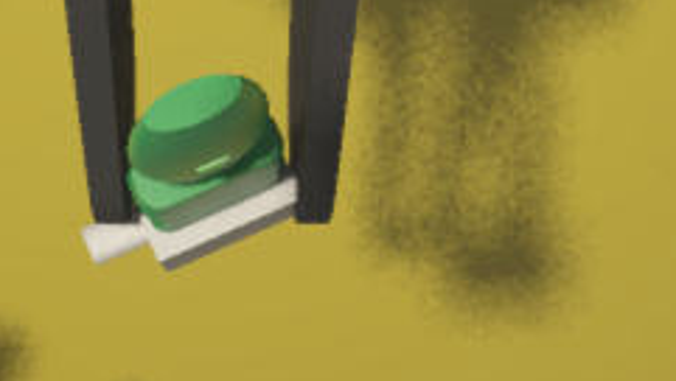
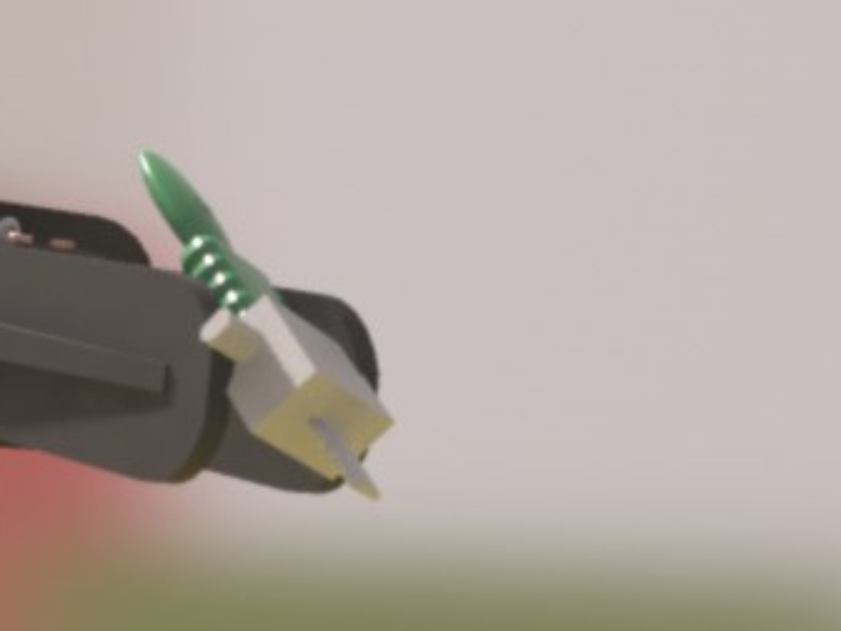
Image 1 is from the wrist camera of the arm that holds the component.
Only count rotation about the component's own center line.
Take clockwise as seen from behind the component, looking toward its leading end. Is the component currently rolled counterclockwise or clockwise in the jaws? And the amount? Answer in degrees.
Counterclockwise, 23.7 degrees
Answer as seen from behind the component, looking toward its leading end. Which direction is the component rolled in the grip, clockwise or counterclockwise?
Counterclockwise
